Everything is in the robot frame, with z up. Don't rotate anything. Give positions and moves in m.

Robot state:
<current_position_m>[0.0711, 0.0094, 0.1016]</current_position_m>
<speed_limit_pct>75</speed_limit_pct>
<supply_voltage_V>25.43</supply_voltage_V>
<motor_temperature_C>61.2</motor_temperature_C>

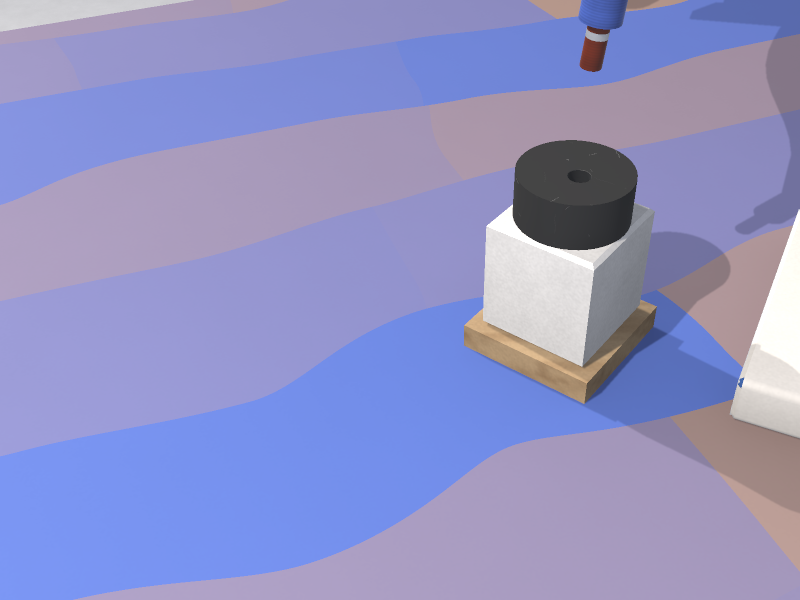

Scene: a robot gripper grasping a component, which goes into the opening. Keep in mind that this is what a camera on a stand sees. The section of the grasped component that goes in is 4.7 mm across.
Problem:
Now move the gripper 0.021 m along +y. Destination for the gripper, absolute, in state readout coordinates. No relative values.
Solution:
[0.0711, 0.0304, 0.1016]
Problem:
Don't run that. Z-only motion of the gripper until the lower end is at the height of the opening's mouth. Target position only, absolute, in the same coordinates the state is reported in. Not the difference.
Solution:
[0.0711, 0.0094, 0.0745]
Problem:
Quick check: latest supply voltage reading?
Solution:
25.43 V
